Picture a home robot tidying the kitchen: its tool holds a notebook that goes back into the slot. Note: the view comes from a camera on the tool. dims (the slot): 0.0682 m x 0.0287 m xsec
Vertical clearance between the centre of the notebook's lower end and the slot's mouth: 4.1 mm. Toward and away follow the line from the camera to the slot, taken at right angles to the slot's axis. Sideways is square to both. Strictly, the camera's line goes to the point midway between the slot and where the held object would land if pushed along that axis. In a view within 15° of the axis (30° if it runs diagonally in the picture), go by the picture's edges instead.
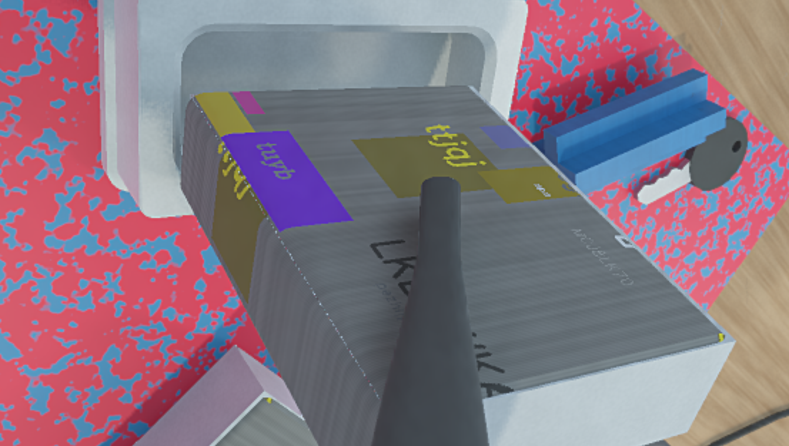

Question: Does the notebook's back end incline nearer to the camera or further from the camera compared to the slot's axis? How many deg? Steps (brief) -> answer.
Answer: Leading end at (332, 135)
50 mm back along its center line: (448, 284)
If it were straight, that would be at (456, 244)
The difference has a component of 22.3 px further from the camera
At about 4.33 px/mm, that's 22.3 / 4.33 = 5.2 mm
Its back end leans asin(5.2 / 50) = 6° that way, so its leading end points nearer to the camera
Answer: Further, 6°

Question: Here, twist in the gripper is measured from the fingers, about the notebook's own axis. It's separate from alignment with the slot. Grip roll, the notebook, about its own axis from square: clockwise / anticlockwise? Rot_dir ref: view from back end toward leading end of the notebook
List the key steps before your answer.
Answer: Across its leading end, its midline runs from (183, 143) to (459, 128)
Square in the fingers, that would run from (186, 180) to (463, 95)
So it's rolled about 16° clockwise
Answer: Clockwise

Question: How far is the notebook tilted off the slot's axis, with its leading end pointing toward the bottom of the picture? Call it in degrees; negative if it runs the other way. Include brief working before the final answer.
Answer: Leading end at (332, 135)
50 mm back along its center line: (448, 284)
If it were straight, that would be at (456, 244)
The difference has a component of 37.3 px toward the bottom of the picture
At about 5.93 px/mm, that's 37.3 / 5.93 = 6.3 mm
Its back end leans asin(6.3 / 50) = 7° that way, so its leading end points toward the top of the picture
Answer: -7
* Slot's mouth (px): (347, 102)
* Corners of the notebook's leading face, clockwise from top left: (187, 94), (470, 86), (448, 168), (179, 190)
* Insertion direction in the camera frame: [-0.51, -0.46, 0.73]
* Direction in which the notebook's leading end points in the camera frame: [-0.48, -0.60, 0.64]
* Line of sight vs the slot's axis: 32°
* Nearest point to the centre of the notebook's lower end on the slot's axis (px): (355, 109)
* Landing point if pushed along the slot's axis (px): (324, 128)
